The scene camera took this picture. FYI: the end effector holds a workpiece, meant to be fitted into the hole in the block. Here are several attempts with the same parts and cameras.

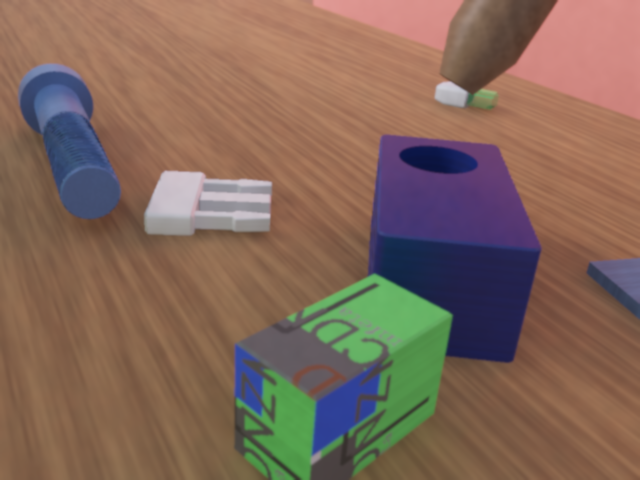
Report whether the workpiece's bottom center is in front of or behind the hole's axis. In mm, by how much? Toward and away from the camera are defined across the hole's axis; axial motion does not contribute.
Behind, 15.3 mm
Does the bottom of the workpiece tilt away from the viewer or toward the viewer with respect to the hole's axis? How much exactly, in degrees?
Toward, 16°
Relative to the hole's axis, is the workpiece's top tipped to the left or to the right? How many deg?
Right, 25°
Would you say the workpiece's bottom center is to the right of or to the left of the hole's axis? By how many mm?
Right, 1.9 mm
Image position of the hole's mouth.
(438, 159)
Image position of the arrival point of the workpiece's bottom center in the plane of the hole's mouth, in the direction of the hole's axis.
(446, 144)

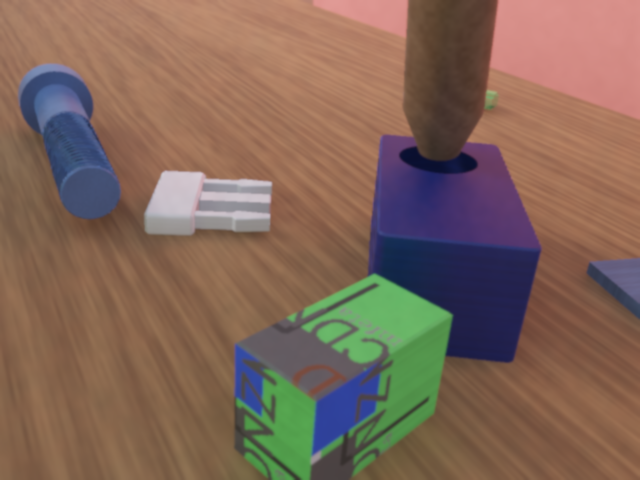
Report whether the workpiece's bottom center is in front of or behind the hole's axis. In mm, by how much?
Behind, 4.5 mm
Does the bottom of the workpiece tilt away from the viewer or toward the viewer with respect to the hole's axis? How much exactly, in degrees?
Away, 11°
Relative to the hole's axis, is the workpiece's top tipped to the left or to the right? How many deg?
Left, 3°
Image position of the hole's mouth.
(438, 159)
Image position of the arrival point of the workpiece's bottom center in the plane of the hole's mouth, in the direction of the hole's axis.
(438, 154)

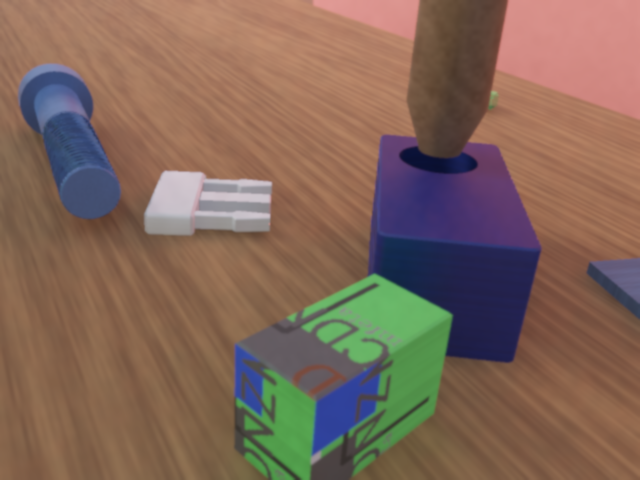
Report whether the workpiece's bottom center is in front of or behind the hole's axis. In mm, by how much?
0.0 mm
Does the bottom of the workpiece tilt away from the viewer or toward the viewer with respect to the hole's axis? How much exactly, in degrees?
0°
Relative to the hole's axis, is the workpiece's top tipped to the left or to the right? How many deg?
0°
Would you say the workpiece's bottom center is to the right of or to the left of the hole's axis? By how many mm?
0.0 mm
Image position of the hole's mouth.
(438, 159)
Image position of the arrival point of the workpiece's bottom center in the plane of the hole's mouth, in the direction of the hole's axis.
(438, 159)

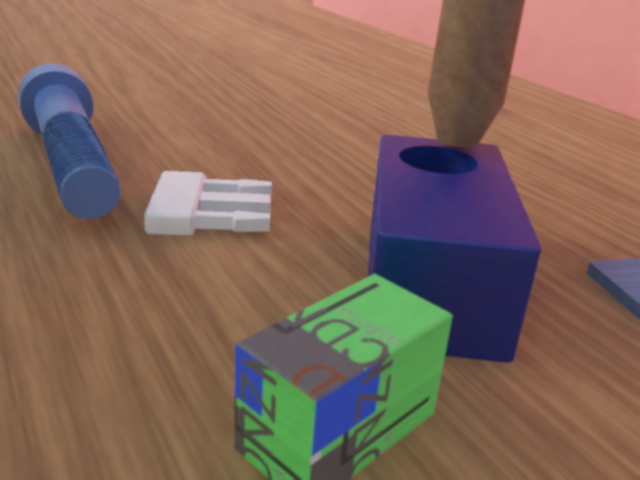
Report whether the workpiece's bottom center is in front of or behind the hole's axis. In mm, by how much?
Behind, 12.6 mm
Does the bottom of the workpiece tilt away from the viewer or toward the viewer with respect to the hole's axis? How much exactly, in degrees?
Toward, 9°
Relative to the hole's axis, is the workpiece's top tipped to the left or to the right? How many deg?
Right, 1°
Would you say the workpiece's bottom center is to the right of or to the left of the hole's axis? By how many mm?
Right, 5.3 mm
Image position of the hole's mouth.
(438, 159)
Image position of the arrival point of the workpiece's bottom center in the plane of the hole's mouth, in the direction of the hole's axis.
(456, 148)

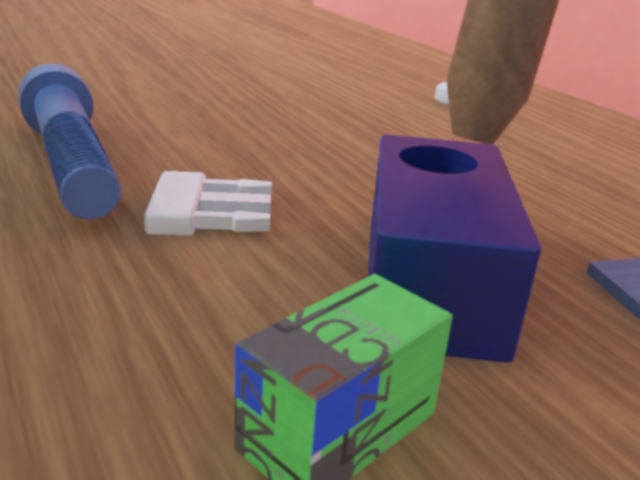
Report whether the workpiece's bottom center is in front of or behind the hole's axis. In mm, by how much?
In front, 3.7 mm
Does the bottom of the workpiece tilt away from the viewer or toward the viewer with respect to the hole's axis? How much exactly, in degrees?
Toward, 10°
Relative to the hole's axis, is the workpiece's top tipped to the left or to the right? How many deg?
Right, 6°
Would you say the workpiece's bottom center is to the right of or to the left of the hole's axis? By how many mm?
Right, 9.6 mm
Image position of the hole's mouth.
(438, 159)
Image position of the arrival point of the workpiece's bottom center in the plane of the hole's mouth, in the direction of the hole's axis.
(467, 167)
